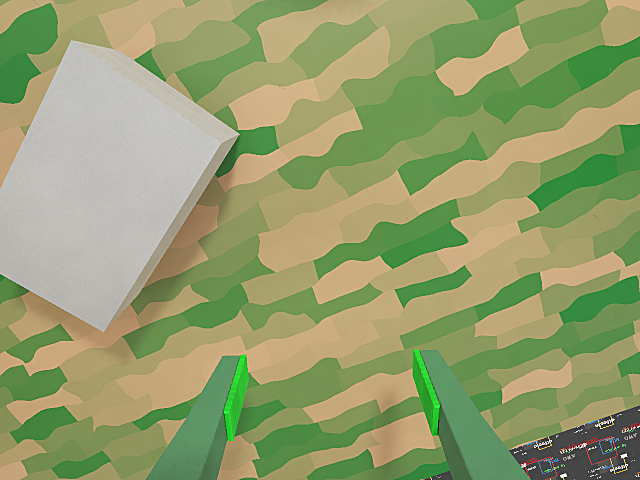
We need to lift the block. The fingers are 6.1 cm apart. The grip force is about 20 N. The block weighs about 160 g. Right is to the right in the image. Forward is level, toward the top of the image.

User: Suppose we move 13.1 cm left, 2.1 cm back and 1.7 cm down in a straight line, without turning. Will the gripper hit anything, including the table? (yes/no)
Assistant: no
